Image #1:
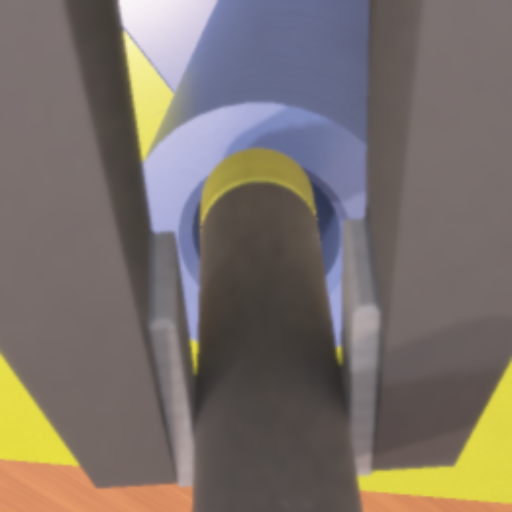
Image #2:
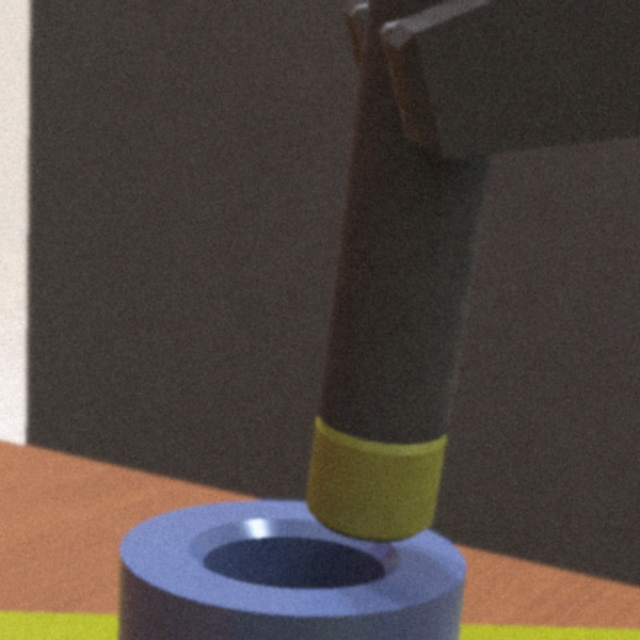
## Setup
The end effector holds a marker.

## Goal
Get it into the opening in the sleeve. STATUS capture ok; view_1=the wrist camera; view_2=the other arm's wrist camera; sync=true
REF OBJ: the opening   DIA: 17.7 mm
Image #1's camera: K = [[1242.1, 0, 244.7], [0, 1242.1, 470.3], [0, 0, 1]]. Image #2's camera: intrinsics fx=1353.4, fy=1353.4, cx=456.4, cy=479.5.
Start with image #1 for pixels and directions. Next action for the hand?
Tilt the marker's tail end 7° to the left and 4° away from the viewer, pivoting on its leading end. Move the marker 2 mm to the right and 7 mm away from the viewer. Then slide it straight in.
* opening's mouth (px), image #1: (264, 241)
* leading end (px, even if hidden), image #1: (257, 198)
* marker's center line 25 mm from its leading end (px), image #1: (263, 300)
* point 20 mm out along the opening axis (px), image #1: (244, 327)
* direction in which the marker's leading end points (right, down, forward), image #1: [-0.02, -0.57, 0.82]
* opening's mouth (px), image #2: (296, 551)
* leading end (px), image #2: (368, 518)
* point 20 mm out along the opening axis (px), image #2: (309, 348)
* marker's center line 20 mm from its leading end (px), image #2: (396, 323)
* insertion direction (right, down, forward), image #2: [-0.09, 0.96, 0.27]
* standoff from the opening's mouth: 3 mm
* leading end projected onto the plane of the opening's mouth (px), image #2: (365, 551)
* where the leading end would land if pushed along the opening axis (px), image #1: (260, 186)

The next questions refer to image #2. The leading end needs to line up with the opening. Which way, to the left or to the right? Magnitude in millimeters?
7 mm left

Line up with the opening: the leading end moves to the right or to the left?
left

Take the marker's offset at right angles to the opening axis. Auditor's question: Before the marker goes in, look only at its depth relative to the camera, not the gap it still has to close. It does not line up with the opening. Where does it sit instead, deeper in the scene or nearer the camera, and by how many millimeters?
Deeper in the scene, 1 mm

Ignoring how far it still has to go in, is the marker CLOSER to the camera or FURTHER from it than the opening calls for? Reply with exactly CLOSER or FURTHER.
FURTHER
